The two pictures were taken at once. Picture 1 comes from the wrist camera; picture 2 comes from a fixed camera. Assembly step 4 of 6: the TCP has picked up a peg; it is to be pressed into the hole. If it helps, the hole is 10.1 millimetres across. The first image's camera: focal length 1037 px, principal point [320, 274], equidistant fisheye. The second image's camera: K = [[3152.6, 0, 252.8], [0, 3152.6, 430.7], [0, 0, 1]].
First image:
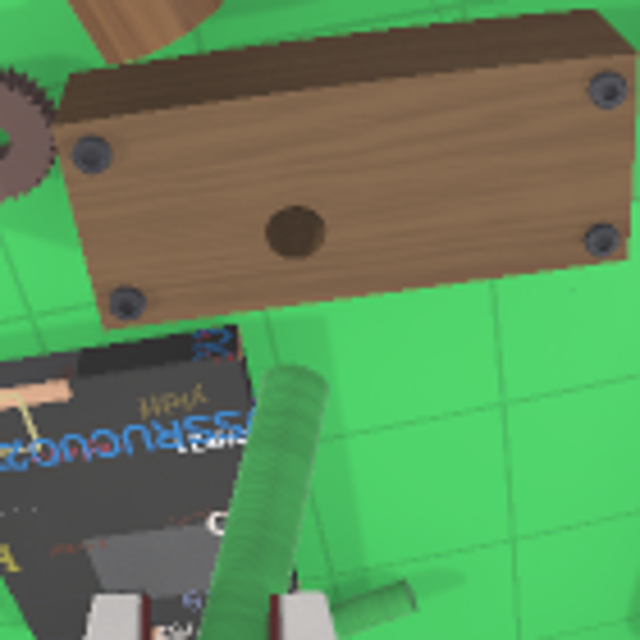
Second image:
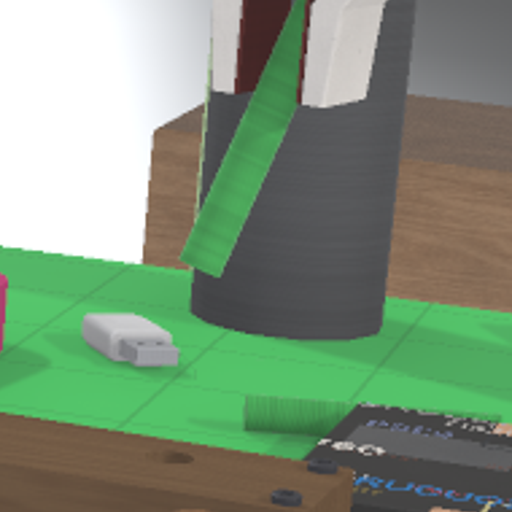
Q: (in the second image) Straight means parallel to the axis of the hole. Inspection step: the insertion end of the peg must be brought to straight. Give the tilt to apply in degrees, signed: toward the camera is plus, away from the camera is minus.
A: -9°

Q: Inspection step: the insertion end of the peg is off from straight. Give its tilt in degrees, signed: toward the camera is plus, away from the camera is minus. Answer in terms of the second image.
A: 9°

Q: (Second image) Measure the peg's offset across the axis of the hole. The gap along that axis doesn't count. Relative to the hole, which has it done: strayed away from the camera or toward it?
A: toward

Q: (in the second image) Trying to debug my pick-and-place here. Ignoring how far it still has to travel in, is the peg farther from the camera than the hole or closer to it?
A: Closer

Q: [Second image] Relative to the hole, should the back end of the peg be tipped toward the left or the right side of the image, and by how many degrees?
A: Toward the left side, 19 degrees

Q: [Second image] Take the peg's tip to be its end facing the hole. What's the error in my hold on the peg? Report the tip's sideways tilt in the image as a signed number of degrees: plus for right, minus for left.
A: -19°

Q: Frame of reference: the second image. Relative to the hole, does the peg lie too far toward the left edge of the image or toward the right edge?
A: It lies too far toward the right edge.
